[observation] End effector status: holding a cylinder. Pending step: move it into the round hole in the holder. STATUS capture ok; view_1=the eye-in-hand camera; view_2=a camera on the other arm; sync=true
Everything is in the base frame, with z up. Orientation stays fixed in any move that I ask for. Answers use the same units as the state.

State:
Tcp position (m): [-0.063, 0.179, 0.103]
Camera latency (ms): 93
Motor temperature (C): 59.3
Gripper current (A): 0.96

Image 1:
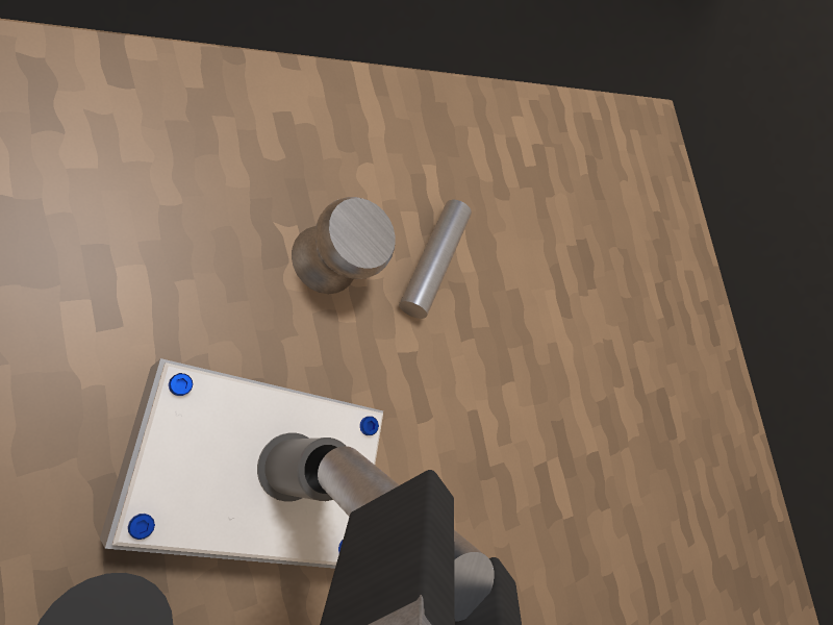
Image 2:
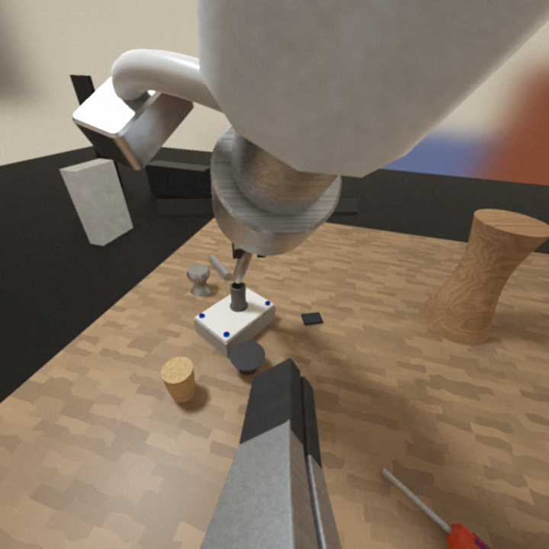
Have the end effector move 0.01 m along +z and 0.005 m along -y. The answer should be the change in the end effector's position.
[0.000, -0.005, 0.010]
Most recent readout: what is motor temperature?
59.3 C
